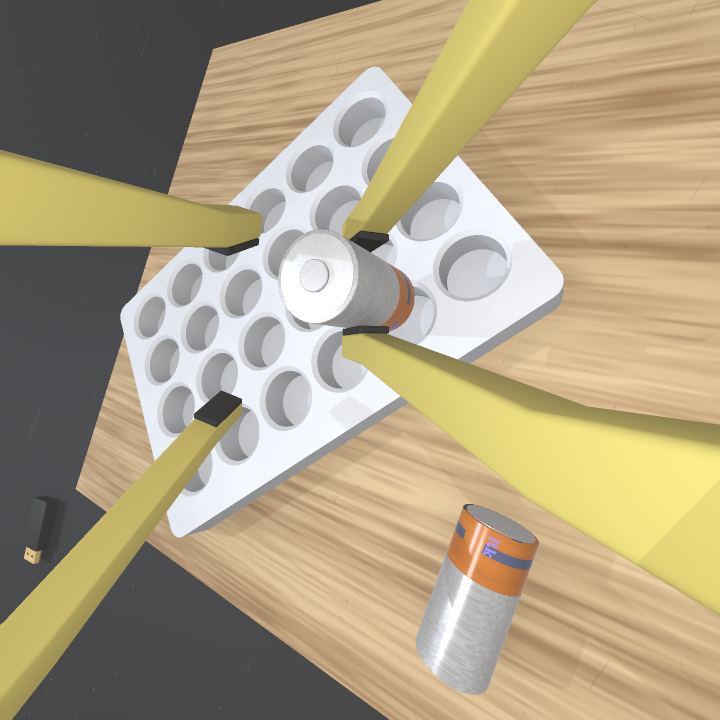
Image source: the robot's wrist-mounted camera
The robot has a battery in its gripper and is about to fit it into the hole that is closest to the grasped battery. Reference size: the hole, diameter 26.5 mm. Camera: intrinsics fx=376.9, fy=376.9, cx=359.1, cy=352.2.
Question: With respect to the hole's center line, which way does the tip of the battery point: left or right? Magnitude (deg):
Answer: Left, 1 deg
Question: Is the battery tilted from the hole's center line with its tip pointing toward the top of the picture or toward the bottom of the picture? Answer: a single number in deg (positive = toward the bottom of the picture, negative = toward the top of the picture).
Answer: -11
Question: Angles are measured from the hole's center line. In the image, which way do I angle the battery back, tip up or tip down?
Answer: Tip down
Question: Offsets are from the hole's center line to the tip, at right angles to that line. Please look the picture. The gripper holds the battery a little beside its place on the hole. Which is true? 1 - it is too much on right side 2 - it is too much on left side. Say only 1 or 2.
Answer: 2
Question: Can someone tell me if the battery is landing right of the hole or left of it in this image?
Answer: It's landing left of it.
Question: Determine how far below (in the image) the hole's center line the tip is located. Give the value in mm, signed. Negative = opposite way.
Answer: -2.9
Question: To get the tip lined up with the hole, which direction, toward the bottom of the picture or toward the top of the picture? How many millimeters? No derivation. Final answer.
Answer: Down, 2.9 mm
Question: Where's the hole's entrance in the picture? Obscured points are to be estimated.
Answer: (401, 314)
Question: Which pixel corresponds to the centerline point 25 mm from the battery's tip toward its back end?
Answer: (355, 290)
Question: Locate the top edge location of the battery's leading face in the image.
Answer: (380, 267)
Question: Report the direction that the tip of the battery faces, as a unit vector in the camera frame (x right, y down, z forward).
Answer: [0.43, 0.00, 0.90]
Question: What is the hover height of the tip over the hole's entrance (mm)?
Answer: 12.6 mm
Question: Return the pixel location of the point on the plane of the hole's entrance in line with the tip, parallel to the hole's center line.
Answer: (394, 308)
